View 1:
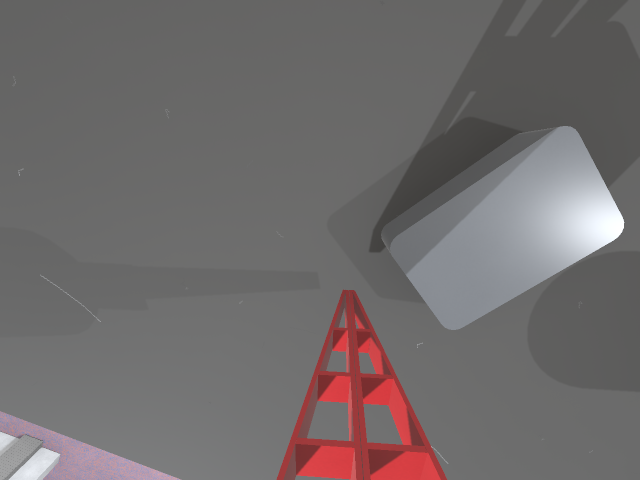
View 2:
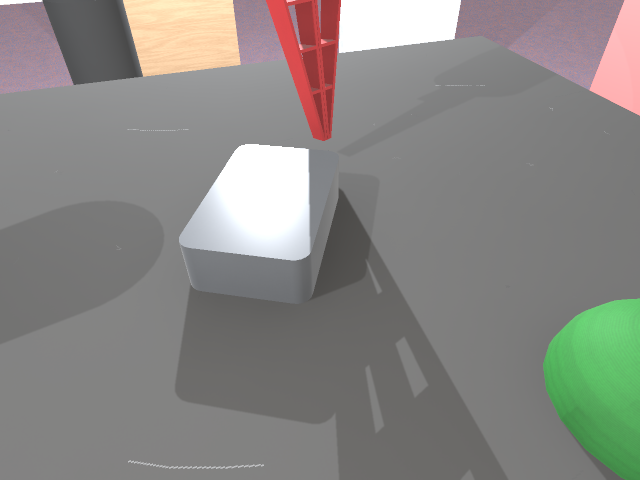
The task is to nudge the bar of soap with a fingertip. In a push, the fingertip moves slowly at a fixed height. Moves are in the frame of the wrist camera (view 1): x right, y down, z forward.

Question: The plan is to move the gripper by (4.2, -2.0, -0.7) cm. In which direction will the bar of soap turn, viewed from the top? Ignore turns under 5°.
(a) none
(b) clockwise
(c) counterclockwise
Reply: a

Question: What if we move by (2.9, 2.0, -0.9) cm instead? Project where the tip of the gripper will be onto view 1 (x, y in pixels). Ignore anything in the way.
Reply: (412, 345)

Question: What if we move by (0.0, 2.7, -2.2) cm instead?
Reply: (353, 371)
